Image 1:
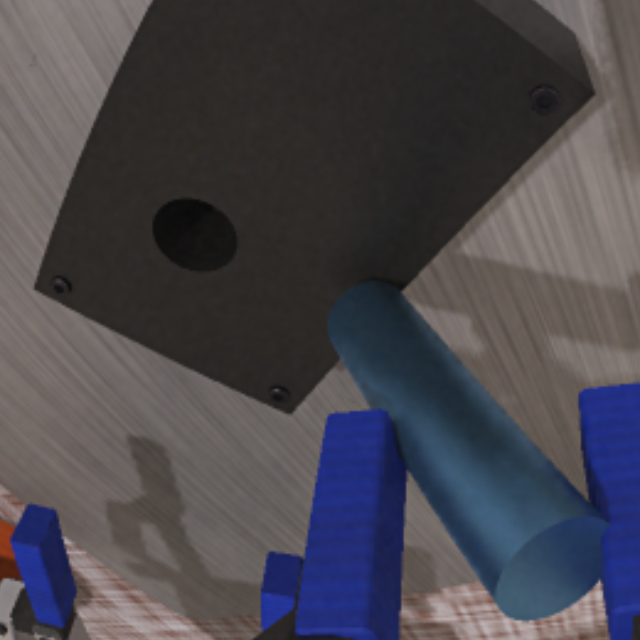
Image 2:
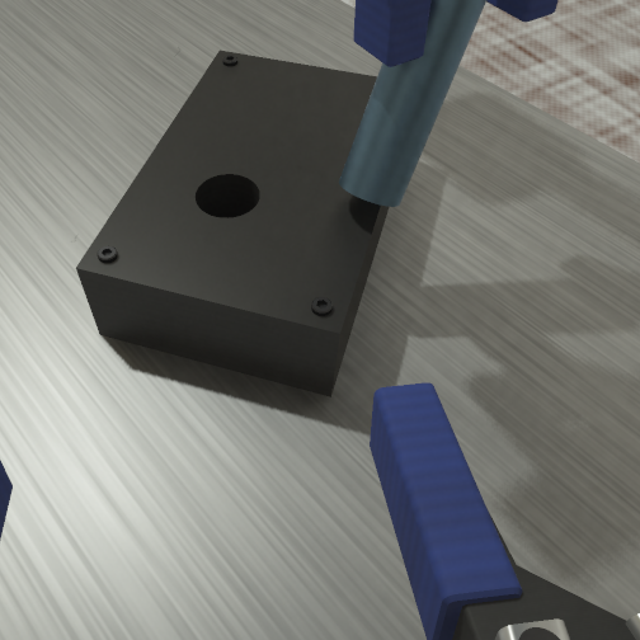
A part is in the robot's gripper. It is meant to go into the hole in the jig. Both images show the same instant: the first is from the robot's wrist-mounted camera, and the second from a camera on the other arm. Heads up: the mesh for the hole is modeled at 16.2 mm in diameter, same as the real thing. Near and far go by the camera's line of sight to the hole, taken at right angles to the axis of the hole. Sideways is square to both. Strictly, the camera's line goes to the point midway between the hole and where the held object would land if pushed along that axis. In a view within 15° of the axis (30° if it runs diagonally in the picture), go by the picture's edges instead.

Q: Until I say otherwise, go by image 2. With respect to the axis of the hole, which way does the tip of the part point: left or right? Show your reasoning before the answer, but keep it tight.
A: Tip at (369, 192)
30 mm back along its center line: (420, 63)
If it were straight, that would be at (387, 78)
The difference has a component of 39.9 px right
At about 4.83 px/mm, that's 39.9 / 4.83 = 8.3 mm
Its back end leans asin(8.3 / 30) = 16° that way, so its tip points left
Answer: Left

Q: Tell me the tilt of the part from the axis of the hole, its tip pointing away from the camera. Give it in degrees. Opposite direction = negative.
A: -24

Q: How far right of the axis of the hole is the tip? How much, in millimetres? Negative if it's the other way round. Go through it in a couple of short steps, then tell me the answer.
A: Tip at (369, 192), hole at (227, 195)
Gap along the axis ≈ 4.8 mm
Pushed straight in, it lands at (367, 207)
Its miss has a component of 139.9 px right
Scale that way ≈ 4.05 px/mm
Offset = 139.9 / 4.05 = 34.5 mm
Answer: 34.5

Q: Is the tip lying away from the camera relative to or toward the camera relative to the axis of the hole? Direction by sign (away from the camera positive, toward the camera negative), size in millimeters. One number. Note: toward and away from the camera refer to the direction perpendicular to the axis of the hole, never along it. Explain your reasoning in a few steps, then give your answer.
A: Image 2: tip at (369, 192), hole at (227, 195)
Image 1: tip at (369, 321), hole at (194, 236)
Let g be the gap along the axis, d the offset away from image 2's camera, and s the offset to the right in image 2
s ≈ 34.6 mm
In image 2 it looks -1.4 mm out along the axis: 0.75 g + 0.66 d - 0.09 s = -1.4
In image 1 it looks 0.8 mm out along the axis: 0.67 g - 0.73 d - 0.13 s = 0.8
Solving: g = 4.8 mm, d = -2.9 mm
Answer: -2.9
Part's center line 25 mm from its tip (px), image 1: (419, 391)
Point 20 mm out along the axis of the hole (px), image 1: (160, 315)
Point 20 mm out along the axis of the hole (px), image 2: (222, 127)
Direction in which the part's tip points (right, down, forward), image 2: [-0.29, 0.82, 0.49]
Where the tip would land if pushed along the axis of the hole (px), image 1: (371, 303)

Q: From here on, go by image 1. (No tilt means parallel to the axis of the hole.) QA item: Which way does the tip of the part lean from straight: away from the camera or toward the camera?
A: The tip leans 24° away from the camera.

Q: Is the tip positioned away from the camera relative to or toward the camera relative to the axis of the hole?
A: Away
